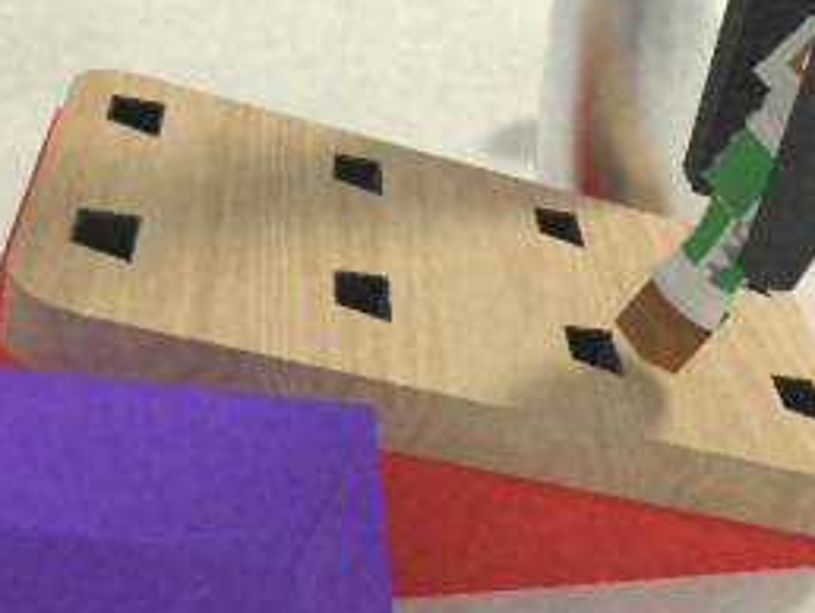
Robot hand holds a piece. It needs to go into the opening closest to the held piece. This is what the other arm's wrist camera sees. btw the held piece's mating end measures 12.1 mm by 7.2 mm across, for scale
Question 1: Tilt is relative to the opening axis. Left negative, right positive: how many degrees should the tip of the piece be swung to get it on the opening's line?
17.1°
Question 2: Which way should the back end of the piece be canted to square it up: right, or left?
It should be canted left.
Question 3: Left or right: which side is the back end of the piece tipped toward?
Right
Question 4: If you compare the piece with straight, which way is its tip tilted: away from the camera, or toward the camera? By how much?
Toward the camera, 7.2 degrees
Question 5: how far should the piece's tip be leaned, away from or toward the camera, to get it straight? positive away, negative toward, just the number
+7.2°
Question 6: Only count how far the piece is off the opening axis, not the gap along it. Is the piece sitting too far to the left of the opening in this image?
No
